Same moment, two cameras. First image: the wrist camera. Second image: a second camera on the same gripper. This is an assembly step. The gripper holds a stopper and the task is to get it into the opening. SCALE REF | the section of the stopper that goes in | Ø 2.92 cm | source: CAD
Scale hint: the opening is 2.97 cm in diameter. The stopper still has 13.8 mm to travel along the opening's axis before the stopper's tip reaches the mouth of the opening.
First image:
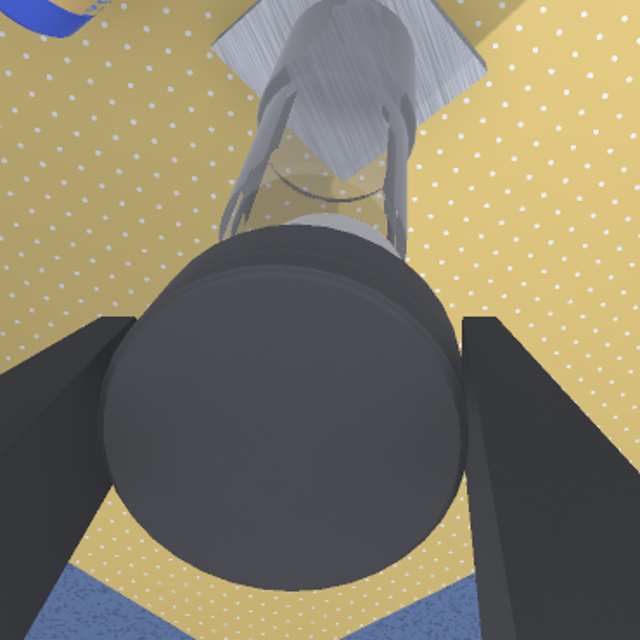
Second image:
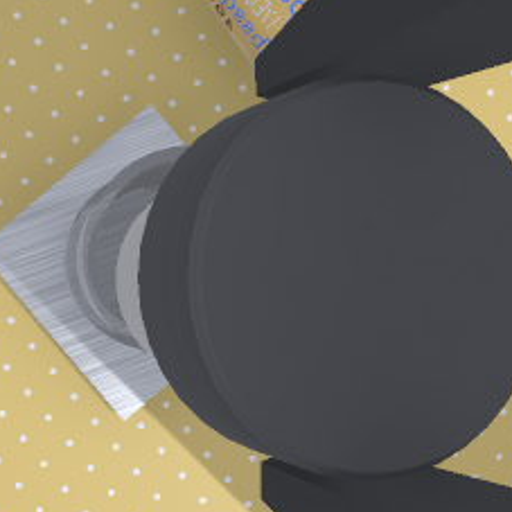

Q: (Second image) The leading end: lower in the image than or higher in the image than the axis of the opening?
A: Lower

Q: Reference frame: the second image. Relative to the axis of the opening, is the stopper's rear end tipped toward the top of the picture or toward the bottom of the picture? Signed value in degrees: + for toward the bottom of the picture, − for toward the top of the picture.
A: -0.5

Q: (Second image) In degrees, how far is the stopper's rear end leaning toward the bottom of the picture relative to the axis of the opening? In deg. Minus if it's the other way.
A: -0.5

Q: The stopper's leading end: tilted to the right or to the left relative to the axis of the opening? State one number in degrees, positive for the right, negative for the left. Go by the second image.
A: -14.3

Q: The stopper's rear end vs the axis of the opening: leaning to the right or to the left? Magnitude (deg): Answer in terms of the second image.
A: Right, 14.3 deg
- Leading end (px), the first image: [327, 290]
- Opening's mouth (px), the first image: [313, 246]
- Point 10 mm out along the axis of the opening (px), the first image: [306, 278]
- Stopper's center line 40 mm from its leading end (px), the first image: [290, 418]
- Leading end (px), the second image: [205, 279]
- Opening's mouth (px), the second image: [191, 254]
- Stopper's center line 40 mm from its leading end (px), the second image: [354, 277]
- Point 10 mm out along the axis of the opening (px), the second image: [200, 252]
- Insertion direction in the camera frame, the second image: [-0.07, -0.01, 1.00]
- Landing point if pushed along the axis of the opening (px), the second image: [192, 279]
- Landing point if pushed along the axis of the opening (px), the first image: [334, 246]

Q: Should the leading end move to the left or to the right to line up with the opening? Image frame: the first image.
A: Left

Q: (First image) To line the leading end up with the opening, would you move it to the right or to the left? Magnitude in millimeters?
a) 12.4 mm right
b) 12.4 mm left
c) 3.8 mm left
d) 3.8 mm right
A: c
